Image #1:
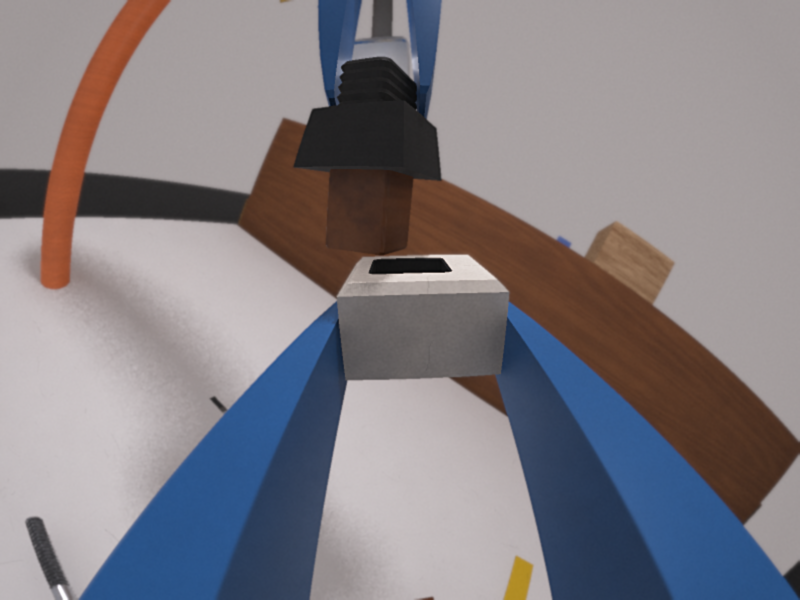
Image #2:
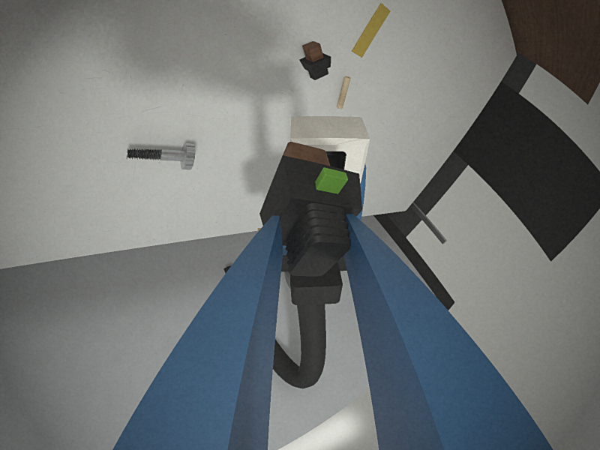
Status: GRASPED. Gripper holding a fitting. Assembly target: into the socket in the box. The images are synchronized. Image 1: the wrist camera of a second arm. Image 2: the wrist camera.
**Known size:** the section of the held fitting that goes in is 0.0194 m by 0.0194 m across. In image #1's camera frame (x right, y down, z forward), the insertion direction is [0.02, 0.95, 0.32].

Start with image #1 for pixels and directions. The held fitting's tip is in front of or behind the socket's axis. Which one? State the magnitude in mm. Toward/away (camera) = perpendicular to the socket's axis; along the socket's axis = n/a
9.0 mm behind
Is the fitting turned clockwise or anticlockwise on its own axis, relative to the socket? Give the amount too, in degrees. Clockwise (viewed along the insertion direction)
23° clockwise
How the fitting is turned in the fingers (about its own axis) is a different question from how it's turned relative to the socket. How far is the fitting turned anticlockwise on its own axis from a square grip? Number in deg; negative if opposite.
-23
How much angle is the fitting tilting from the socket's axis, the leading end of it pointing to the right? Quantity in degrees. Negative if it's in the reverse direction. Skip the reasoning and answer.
-6
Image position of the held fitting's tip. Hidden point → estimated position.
(367, 247)
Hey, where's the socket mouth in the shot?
(409, 264)
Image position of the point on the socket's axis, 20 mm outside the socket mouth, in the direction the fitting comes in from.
(407, 193)
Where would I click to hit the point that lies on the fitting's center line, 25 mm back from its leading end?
(373, 166)
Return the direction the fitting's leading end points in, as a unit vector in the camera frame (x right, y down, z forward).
[-0.09, 0.94, 0.32]
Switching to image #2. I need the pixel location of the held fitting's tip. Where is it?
(300, 159)
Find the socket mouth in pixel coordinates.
(324, 167)
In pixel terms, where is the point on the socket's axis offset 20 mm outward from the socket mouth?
(327, 195)
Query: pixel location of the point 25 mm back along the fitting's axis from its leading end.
(307, 197)
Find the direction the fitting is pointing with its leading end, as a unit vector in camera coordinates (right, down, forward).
[-0.13, -0.82, 0.55]
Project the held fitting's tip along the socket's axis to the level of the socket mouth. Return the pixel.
(300, 154)
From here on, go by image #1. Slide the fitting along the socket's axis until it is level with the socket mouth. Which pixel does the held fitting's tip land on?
(368, 260)
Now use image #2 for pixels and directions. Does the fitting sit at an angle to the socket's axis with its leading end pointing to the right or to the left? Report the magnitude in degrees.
6° left
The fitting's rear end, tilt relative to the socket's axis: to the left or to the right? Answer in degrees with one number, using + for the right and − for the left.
6
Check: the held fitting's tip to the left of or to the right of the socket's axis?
left
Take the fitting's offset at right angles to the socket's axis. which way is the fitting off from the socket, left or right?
left
